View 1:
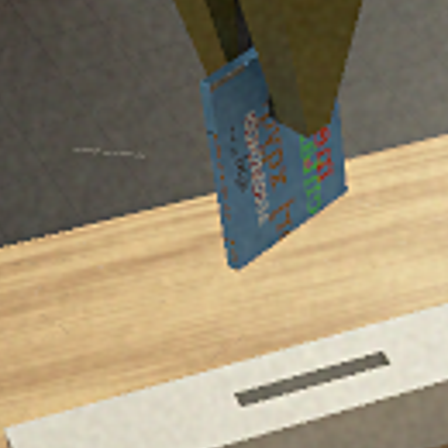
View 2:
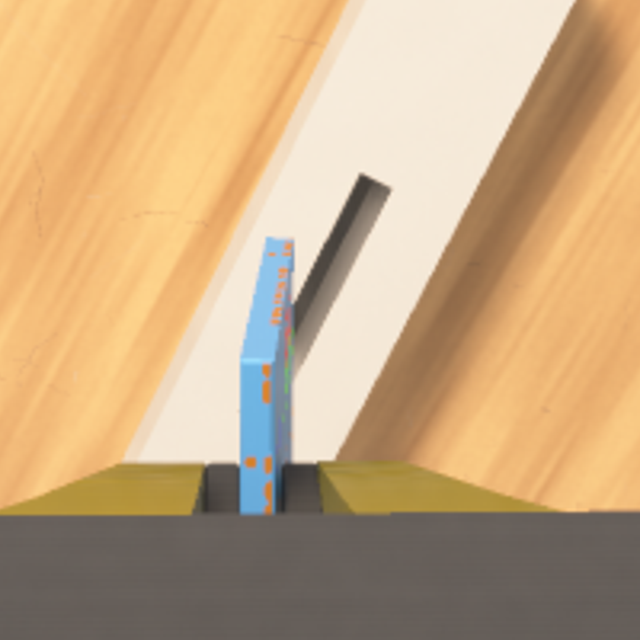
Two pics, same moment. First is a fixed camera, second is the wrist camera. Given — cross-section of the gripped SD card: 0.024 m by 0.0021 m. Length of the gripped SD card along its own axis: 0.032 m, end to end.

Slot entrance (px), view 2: (314, 302)
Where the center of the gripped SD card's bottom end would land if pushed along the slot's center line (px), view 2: (272, 300)

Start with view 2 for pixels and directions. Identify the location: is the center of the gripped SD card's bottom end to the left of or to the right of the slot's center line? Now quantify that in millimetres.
Left, 4 mm

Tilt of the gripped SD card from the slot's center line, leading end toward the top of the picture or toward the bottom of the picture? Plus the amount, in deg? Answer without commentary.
Up, 1°
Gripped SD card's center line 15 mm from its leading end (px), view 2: (270, 452)

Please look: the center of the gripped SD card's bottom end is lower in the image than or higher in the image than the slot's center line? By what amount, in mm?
0 mm

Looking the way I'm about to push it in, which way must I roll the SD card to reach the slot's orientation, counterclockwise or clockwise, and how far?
Clockwise, 26°.

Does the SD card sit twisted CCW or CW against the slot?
It sits twisted 26° CCW.
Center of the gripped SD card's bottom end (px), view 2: (279, 387)
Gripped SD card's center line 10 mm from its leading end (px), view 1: (281, 174)
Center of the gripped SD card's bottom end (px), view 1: (288, 229)
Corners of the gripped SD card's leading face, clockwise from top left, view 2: (266, 236), (293, 237), (293, 531), (266, 530)
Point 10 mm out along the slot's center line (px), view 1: (311, 331)
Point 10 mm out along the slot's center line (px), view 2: (319, 330)

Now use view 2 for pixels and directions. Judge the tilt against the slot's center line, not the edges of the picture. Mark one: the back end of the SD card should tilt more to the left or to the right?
right

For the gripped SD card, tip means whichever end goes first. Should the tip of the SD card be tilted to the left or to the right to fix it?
The tip should be tilted to the left.
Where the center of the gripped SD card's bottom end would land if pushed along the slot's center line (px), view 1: (295, 366)
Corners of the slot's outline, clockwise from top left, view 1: (233, 393), (383, 350), (391, 364), (241, 407)
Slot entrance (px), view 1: (313, 378)

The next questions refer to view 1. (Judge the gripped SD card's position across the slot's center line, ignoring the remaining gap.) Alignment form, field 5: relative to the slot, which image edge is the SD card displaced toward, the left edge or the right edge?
Left edge

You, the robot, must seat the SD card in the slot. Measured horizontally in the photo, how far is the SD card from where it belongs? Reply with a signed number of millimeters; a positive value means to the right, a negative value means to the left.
-3 mm
